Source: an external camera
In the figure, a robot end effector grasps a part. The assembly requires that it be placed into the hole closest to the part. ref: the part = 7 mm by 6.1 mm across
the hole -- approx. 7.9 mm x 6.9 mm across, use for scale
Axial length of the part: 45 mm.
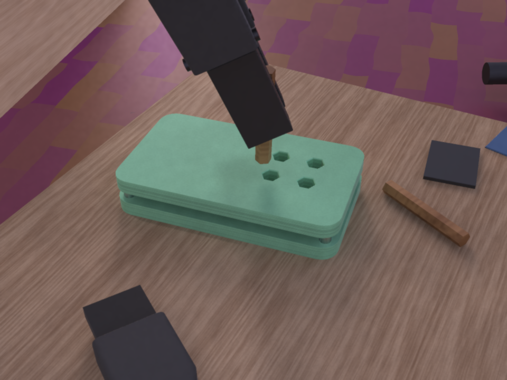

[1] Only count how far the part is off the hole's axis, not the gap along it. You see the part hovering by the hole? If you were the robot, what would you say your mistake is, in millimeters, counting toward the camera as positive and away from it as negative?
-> -2 mm
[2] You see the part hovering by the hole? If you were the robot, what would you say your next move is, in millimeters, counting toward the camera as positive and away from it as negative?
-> +2 mm
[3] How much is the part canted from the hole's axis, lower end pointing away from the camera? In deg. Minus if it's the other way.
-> 4
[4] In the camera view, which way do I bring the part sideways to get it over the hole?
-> To the right
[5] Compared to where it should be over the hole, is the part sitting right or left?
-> left
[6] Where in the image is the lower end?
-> (263, 159)
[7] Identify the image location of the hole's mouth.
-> (270, 175)
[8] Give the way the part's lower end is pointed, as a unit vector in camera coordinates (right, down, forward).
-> [-0.02, 0.73, 0.68]
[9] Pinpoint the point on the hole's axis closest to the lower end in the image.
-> (270, 162)
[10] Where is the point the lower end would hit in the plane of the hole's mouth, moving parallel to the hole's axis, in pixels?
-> (263, 172)
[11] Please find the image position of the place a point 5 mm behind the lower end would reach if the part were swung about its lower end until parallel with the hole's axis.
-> (263, 149)
